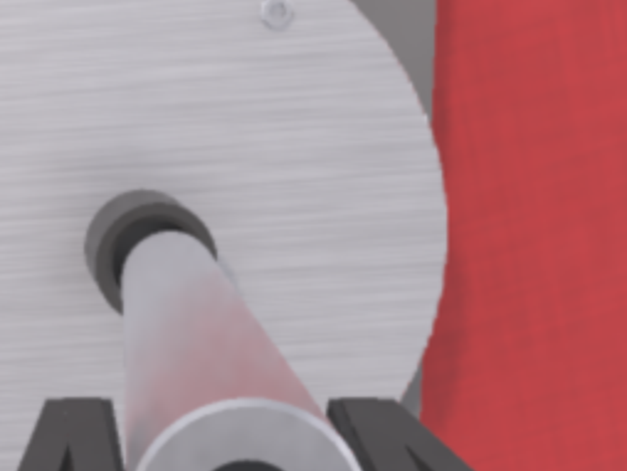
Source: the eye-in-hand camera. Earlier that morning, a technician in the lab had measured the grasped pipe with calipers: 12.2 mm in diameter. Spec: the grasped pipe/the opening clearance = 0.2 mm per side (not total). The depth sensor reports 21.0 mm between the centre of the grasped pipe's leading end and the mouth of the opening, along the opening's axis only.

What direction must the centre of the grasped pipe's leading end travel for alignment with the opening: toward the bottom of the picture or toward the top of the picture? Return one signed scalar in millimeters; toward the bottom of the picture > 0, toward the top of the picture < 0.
1.6
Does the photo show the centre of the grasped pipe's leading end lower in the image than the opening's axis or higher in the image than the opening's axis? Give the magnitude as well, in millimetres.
1.6 mm higher
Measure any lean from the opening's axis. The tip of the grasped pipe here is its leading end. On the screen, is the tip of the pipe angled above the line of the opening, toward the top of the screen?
No
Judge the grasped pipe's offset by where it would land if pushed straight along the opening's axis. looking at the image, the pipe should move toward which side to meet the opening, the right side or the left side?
the right side
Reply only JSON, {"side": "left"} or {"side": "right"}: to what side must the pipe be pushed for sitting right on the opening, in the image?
{"side": "right"}
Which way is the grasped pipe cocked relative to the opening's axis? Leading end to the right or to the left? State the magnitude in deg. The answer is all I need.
7° right
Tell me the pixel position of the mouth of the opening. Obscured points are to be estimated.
(156, 264)
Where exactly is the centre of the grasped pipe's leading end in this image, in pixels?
(169, 278)
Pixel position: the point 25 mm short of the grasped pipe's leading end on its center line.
(176, 301)
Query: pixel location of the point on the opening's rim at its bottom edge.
(154, 307)
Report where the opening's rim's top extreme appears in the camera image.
(158, 220)
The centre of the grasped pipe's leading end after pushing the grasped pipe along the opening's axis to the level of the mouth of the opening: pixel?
(147, 253)
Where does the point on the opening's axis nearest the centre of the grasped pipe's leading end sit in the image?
(179, 291)
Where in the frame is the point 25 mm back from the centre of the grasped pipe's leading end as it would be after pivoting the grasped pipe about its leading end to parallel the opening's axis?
(202, 317)
